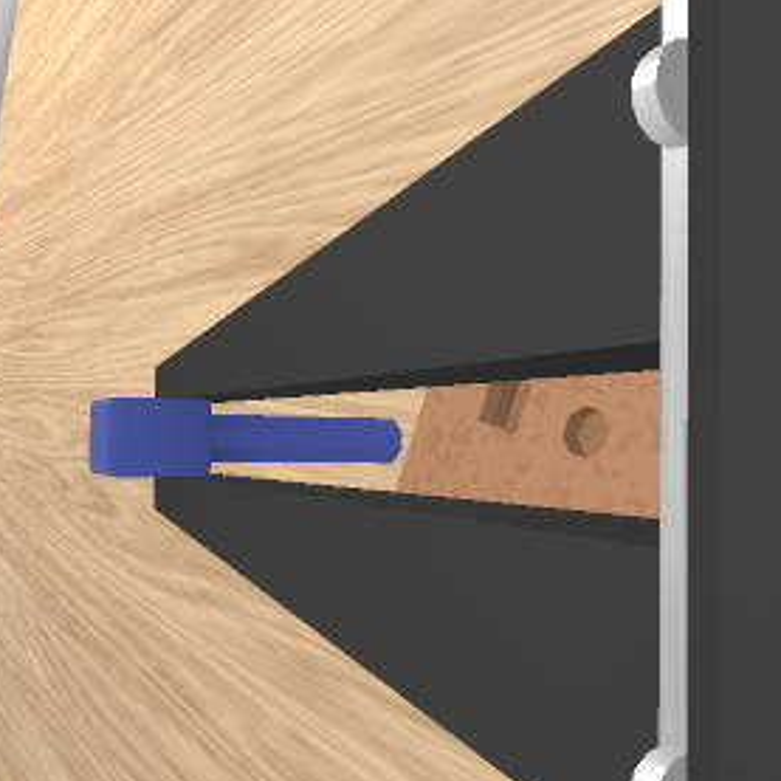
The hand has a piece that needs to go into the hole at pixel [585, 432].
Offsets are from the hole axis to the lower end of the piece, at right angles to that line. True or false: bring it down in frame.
False
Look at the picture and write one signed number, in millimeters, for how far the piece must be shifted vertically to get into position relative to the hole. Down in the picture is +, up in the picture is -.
-7.9 mm
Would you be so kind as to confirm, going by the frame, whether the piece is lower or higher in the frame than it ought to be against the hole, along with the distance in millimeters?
Lower, 7.9 mm
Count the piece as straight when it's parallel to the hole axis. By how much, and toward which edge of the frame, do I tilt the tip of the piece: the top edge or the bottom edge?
7° toward the bottom edge
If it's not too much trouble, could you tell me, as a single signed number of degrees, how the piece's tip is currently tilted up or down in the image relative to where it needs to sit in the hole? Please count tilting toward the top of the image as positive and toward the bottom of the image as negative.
+7°
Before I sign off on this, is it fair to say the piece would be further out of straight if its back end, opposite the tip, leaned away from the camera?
Yes
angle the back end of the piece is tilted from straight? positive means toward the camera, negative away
-2°
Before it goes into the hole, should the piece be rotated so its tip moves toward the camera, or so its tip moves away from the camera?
It should be rotated so its tip moves away from the camera.
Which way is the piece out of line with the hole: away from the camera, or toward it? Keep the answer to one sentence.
It is out of line away from the camera.
